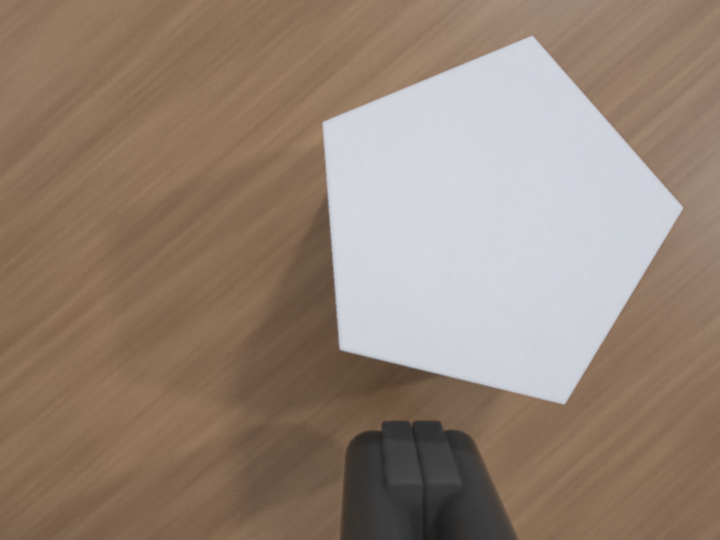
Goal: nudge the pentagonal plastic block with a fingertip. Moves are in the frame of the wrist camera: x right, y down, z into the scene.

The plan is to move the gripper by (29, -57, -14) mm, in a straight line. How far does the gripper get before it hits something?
About 15 mm
